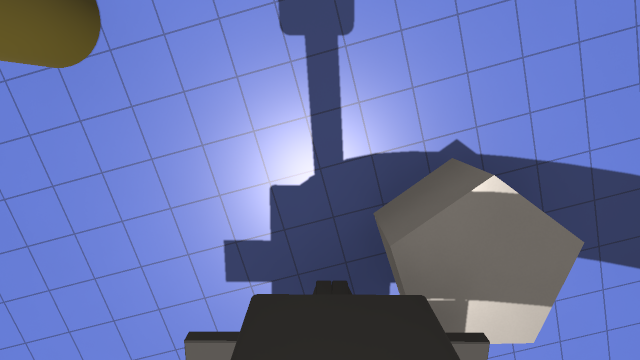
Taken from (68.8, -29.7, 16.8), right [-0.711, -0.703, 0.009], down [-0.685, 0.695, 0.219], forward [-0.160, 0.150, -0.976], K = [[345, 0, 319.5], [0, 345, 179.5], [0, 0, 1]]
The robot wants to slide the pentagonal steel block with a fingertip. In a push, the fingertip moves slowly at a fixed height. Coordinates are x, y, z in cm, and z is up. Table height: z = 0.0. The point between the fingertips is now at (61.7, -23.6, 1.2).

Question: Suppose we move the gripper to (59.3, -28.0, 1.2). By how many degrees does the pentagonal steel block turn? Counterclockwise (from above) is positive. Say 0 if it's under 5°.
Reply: 25
